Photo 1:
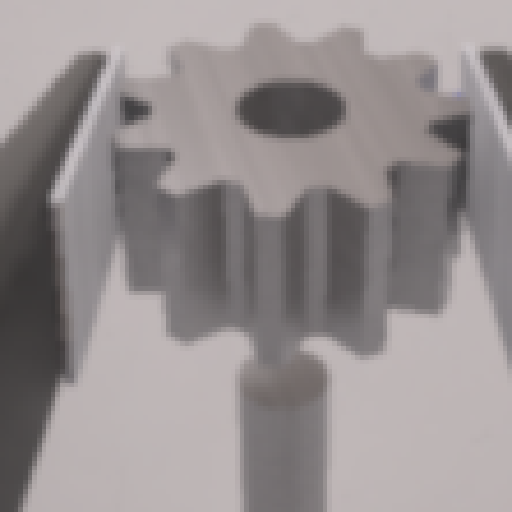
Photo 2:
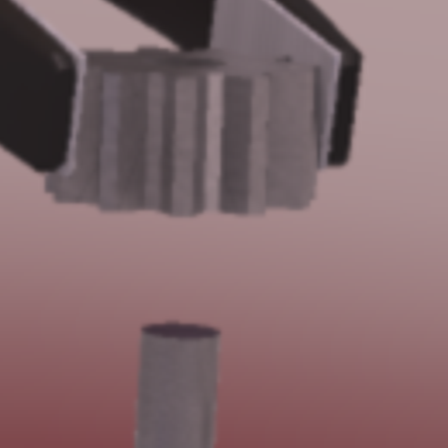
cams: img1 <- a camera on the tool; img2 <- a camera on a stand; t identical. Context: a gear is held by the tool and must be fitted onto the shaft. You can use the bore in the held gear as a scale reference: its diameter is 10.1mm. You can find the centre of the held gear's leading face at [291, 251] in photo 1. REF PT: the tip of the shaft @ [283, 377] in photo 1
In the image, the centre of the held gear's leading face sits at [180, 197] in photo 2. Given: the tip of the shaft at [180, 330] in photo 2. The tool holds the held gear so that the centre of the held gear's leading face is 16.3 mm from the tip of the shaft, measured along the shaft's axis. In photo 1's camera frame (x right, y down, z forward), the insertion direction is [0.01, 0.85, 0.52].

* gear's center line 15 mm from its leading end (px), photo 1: [291, 121]
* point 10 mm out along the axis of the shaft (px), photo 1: [282, 301]
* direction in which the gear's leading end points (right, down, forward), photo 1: [0.01, 0.83, 0.55]
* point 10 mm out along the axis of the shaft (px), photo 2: [185, 249]
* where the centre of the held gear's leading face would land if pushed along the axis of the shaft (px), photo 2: [173, 330]
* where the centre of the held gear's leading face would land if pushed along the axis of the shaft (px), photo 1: [291, 379]
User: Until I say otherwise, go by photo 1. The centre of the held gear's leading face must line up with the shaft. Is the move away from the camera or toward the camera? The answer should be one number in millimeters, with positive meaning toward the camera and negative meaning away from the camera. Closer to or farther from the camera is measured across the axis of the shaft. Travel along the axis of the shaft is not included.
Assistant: -0.3
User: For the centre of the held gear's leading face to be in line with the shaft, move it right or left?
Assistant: left
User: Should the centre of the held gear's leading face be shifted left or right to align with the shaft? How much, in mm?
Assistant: left, 0.9 mm
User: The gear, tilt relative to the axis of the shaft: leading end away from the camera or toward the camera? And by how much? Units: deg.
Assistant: away, 2.4 degrees
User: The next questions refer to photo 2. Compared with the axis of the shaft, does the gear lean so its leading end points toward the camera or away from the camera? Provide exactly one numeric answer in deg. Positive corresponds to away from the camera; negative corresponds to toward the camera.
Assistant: -2.0
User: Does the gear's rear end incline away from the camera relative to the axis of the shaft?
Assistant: yes
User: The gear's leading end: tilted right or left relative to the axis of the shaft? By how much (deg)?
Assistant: right, 1.3 degrees
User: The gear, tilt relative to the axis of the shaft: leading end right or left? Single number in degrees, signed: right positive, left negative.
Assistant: 1.3
